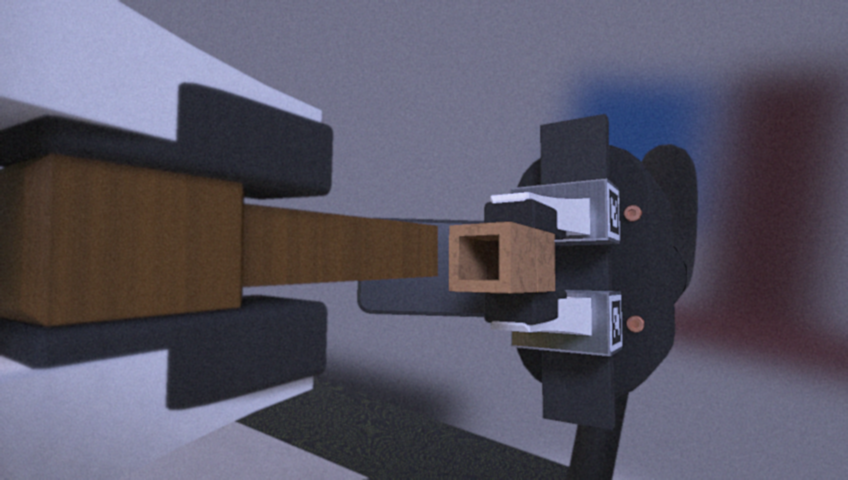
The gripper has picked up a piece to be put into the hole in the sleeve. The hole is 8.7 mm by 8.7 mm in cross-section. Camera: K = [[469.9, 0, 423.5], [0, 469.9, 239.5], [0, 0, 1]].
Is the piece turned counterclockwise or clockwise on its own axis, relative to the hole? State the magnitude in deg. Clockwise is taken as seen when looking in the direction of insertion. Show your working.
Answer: Across its tip, its midline runs from (417,226) to (417,275)
Matched to the hole, that would run from (416,226) to (417,275)
So it's rolled about 1° clockwise
So: 1° clockwise

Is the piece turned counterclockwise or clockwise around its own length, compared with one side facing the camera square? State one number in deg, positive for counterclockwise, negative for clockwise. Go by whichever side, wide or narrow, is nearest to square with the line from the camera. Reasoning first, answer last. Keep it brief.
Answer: Across its tip, its midline runs from (417,226) to (417,275)
Square to the camera, that would run from (417,226) to (416,275)
So it's rolled about 2° counterclockwise
So: 2

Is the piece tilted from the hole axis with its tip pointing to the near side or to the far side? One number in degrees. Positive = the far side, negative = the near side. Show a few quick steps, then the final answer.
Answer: If it were straight, the piece would be seen about 34° from end-on
It's seen about 34° from end-on
Its rear end leans 34 - 34 = 0°
So: 0

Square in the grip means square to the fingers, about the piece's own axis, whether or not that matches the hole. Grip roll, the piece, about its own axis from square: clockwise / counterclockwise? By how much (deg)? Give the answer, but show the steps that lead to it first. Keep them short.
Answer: Across its tip, its midline runs from (417,226) to (417,275)
Square in the fingers, that would run from (417,226) to (416,275)
So it's rolled about 2° counterclockwise
So: 2° counterclockwise

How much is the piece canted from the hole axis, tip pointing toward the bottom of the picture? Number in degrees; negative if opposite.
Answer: -2

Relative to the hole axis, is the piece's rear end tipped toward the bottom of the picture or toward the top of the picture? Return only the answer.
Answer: down

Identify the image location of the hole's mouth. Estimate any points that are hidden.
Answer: (478,257)

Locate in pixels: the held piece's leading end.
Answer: (417,251)

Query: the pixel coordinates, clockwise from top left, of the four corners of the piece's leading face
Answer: (397,227), (438,225), (438,276), (397,275)

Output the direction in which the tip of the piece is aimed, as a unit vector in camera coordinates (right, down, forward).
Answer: [0.55, 0.03, 0.84]

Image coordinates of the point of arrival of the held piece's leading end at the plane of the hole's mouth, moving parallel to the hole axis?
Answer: (478,257)
